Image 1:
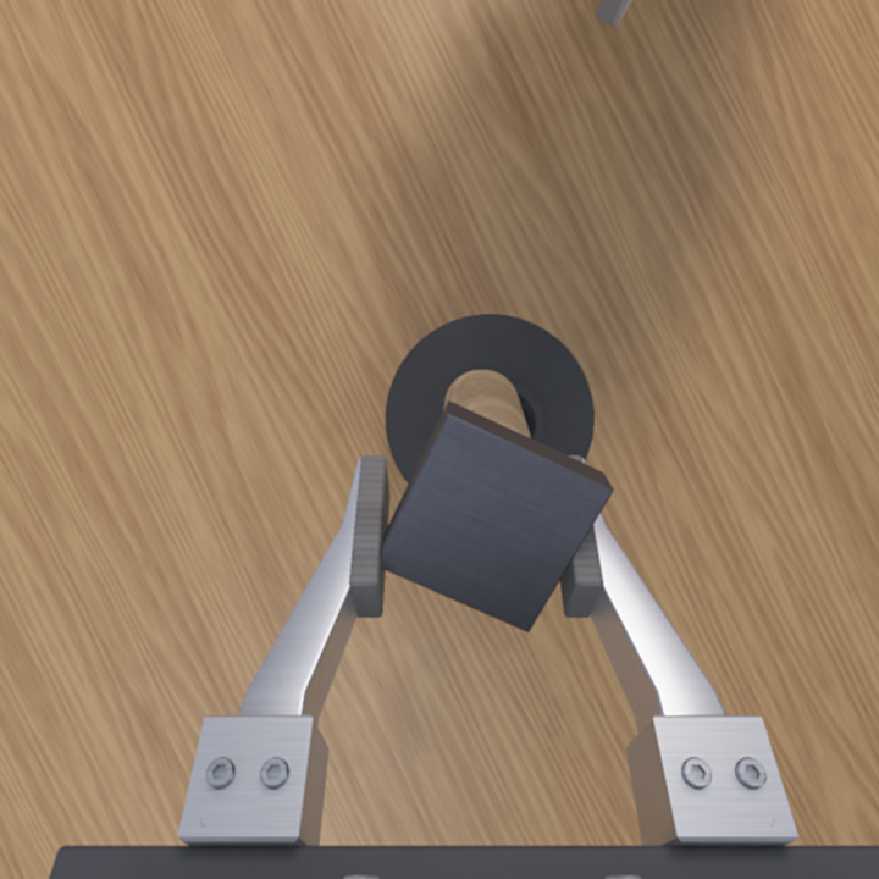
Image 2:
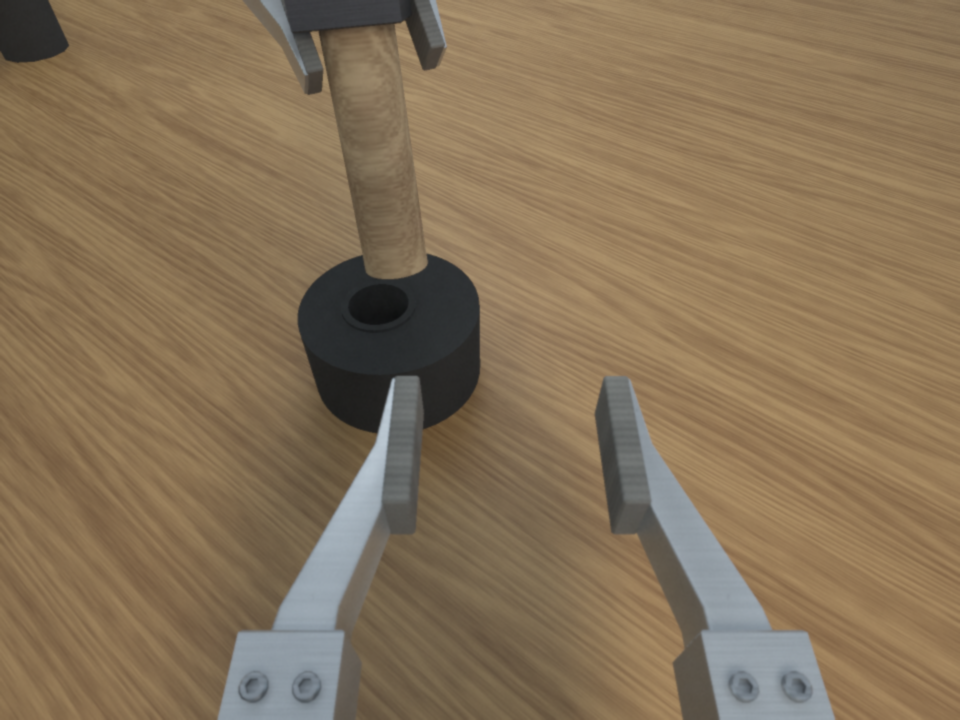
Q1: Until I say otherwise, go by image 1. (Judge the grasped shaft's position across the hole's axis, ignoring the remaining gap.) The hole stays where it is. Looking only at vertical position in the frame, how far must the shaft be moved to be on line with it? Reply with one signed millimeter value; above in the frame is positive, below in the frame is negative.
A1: -6 mm

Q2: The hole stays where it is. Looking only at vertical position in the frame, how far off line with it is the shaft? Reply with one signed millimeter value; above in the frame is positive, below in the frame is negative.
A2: +6 mm

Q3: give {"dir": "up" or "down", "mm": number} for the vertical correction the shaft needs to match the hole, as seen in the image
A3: {"dir": "down", "mm": 6}

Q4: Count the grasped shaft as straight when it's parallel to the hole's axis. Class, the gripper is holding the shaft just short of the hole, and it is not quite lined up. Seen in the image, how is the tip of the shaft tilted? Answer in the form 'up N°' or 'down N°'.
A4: up 16°

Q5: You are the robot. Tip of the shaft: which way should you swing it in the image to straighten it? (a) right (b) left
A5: b

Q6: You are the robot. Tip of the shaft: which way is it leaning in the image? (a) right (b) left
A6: a

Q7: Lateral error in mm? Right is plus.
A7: -8 mm

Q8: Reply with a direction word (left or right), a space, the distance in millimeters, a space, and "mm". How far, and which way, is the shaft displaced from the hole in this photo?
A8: left 8 mm
